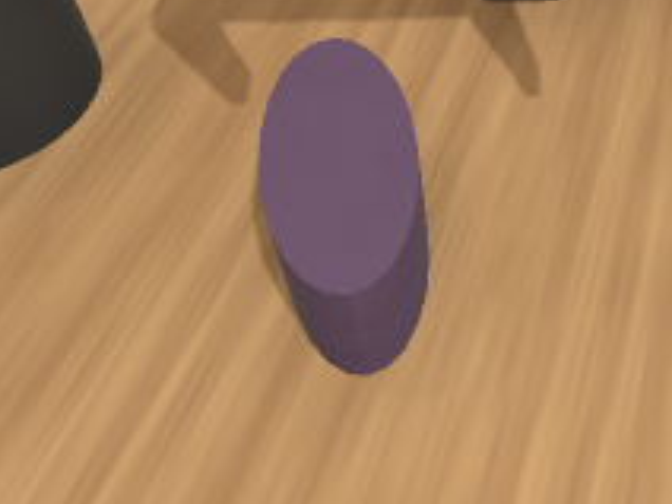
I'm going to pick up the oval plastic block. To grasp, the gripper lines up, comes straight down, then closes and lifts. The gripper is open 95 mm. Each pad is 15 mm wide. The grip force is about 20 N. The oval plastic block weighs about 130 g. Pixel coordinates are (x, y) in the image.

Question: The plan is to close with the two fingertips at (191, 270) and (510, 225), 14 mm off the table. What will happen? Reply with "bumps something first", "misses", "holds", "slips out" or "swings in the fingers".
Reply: holds
